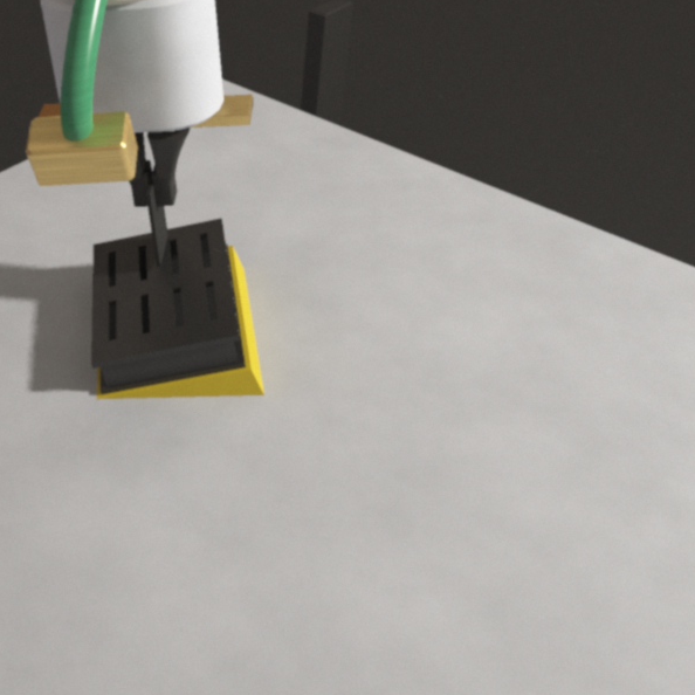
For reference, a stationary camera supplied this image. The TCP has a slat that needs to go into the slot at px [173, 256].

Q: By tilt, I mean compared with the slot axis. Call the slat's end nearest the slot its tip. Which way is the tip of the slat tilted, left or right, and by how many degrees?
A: Left, 6 degrees
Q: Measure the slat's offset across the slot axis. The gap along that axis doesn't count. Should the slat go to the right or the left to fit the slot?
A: It should go to the right.
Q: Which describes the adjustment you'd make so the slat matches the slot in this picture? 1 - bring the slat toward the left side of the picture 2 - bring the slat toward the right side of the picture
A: 2
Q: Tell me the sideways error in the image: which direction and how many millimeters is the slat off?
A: Left, 5.3 mm
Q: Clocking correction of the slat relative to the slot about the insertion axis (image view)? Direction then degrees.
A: CCW 10 deg
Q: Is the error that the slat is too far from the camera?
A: Yes
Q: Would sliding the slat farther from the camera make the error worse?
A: Yes
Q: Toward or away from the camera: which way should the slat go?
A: Toward the camera
